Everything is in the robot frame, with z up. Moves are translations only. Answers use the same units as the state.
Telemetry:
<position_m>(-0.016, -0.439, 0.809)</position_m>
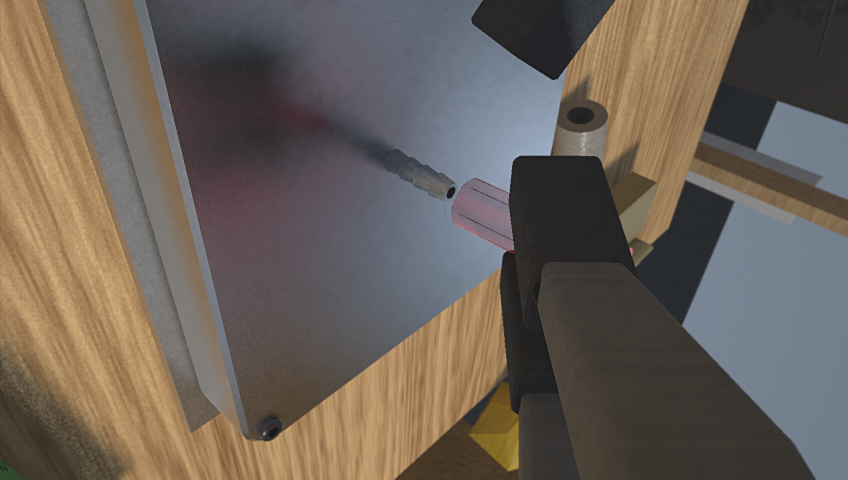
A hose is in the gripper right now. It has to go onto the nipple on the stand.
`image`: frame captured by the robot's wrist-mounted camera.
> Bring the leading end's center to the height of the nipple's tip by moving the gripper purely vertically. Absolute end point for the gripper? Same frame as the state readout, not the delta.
(-0.016, -0.439, 0.806)
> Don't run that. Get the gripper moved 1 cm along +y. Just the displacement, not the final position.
(0.000, 0.010, 0.000)
